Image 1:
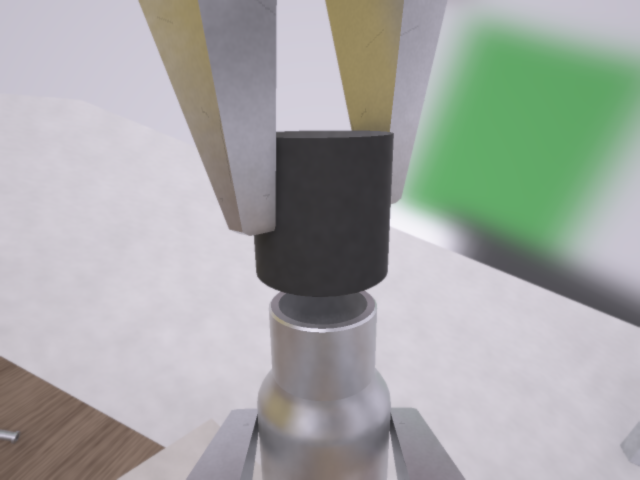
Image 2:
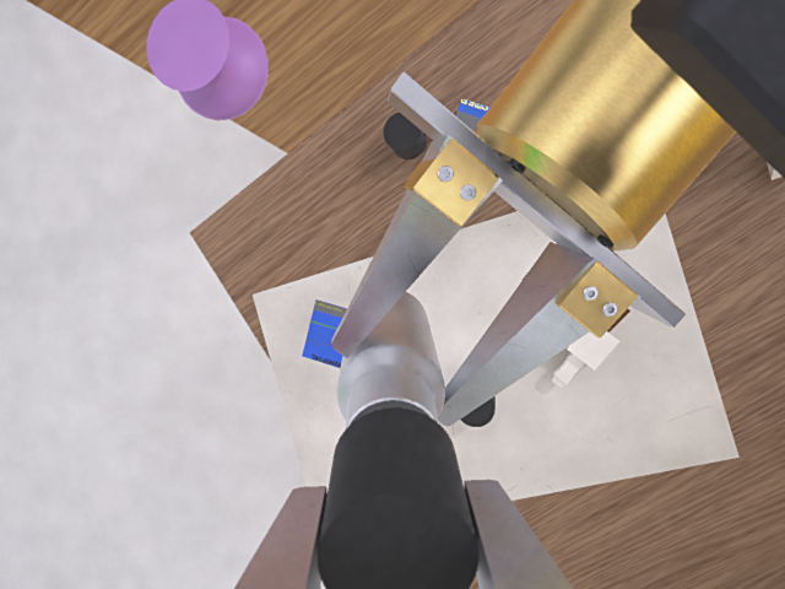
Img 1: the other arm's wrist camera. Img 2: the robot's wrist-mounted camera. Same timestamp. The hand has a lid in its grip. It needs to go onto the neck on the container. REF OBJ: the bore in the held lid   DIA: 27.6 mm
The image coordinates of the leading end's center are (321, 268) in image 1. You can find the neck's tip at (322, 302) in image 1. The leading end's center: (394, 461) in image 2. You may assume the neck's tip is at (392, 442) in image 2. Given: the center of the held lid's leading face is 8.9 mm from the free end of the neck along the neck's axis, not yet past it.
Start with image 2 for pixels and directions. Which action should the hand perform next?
It's lined up and straight, so push it straight on.
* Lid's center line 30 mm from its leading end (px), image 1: (320, 139)
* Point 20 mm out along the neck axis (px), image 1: (322, 223)
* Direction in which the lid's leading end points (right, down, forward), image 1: [0.01, 0.95, 0.30]
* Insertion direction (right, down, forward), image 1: [0.01, 0.95, 0.30]
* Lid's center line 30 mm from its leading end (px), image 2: (398, 556)
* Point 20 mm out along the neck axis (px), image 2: (394, 492)
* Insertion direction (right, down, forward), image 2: [-0.02, -0.29, 0.96]
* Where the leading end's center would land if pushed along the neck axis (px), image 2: (393, 441)
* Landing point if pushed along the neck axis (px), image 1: (322, 302)
